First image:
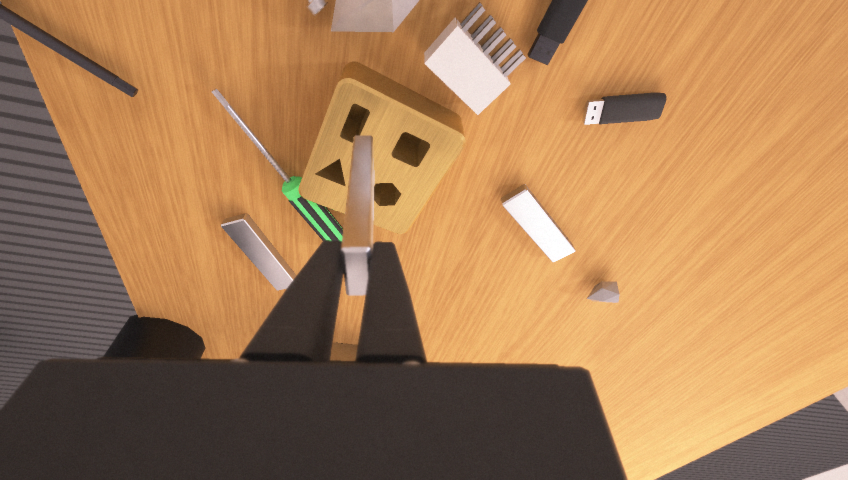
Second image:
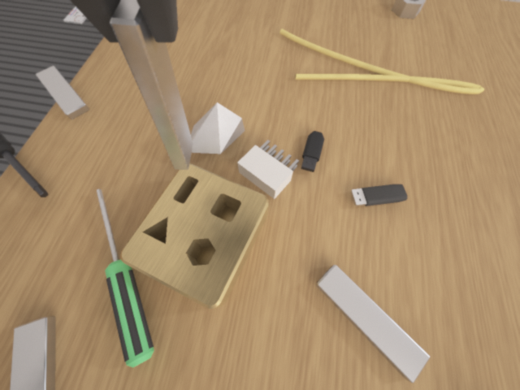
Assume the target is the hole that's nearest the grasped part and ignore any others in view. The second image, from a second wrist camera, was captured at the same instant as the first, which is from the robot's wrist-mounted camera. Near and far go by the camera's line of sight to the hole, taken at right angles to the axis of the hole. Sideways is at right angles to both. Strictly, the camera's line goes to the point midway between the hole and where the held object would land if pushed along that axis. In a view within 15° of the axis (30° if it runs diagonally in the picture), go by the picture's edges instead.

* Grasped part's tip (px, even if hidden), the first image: (364, 155)
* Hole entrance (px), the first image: (354, 124)
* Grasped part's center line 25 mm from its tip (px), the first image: (362, 183)
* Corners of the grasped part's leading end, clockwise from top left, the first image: (356, 136), (370, 136), (372, 172), (358, 172)
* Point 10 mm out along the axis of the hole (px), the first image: (352, 132)
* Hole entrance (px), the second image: (186, 189)
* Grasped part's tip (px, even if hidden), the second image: (184, 156)
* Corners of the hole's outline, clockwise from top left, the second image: (188, 175), (199, 180), (183, 204), (172, 199)
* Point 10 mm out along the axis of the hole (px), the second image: (182, 183)
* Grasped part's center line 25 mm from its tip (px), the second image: (173, 126)
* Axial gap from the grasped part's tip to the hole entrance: 38.5 mm
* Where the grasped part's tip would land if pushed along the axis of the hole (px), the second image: (199, 185)
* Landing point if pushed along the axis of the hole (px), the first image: (371, 118)
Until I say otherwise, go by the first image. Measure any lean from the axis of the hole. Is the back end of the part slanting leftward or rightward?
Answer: It slants rightward.
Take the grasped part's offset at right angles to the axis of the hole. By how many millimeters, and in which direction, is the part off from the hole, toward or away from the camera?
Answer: 6.0 mm toward the camera
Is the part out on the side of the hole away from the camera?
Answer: No
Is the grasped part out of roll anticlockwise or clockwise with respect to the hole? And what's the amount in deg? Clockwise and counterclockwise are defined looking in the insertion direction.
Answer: Anticlockwise, 25 degrees
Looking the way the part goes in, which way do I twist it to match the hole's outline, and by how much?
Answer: Clockwise, 25°
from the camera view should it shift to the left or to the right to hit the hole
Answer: to the left
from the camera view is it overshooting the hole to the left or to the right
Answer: to the right
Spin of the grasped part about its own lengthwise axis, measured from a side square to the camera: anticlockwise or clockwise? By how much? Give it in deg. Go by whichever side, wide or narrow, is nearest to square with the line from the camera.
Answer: Anticlockwise, 6 degrees
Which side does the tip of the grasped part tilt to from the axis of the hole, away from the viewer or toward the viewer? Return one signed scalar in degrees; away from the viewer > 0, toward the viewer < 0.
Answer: 4
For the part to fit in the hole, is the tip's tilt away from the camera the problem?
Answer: Yes
